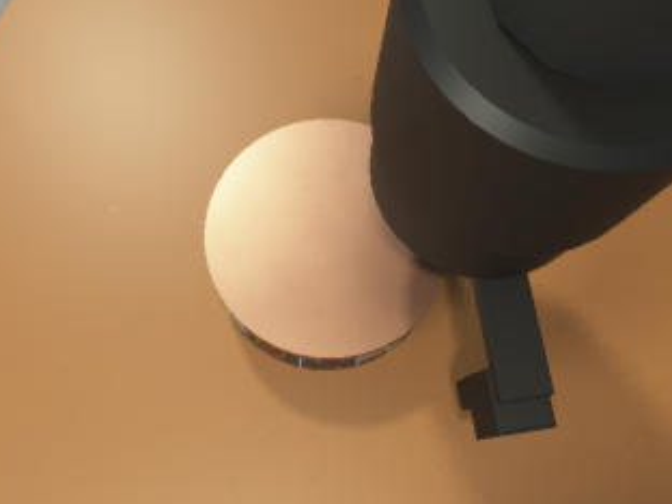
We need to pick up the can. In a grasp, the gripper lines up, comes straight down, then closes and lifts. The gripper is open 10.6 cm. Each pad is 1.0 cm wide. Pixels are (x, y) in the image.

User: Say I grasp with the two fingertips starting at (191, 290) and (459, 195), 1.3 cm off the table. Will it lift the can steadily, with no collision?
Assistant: Yes
